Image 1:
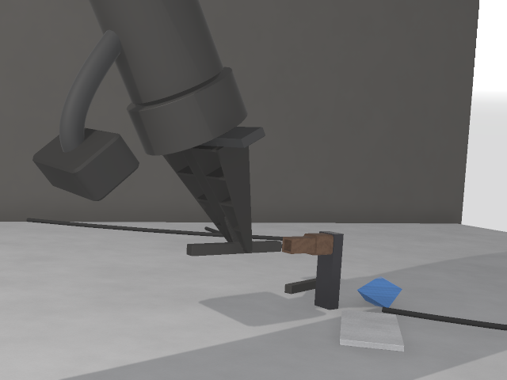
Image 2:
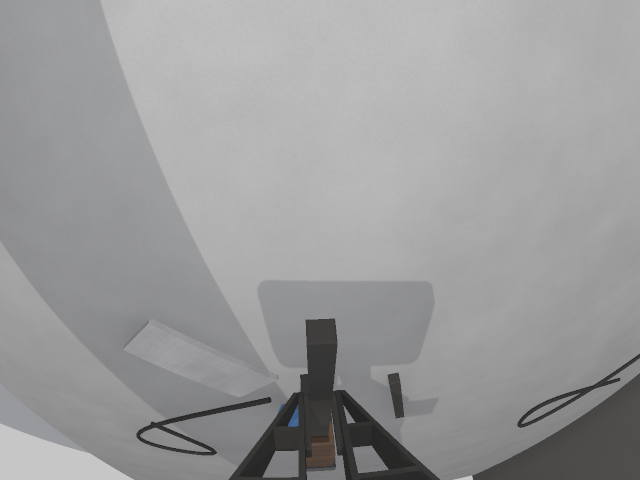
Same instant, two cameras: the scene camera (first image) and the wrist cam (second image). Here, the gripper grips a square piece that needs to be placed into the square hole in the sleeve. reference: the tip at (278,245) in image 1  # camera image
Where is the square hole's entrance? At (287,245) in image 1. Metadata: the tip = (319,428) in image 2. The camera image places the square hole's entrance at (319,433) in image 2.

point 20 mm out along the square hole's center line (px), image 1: (266,246)
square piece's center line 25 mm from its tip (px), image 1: (251,247)
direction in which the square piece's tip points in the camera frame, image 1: [0.79, 0.02, 0.61]
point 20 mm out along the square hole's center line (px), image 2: (319,420)
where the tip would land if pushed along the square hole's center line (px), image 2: (319,433)
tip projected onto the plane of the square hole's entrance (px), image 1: (287,245)

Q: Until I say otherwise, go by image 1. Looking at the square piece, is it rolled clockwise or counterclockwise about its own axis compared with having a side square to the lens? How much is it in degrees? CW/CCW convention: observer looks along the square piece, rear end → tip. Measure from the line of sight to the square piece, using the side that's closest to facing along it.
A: Unclear from this view: somewhere between 27° clockwise and 10° counterclockwise. I'd look again from closer, or from another side.

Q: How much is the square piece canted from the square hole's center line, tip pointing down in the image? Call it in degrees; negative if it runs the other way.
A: 0

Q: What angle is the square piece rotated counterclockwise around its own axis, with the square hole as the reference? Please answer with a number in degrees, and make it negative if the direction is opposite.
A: 0

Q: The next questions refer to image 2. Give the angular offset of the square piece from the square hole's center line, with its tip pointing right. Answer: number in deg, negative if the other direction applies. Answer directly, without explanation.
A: 0
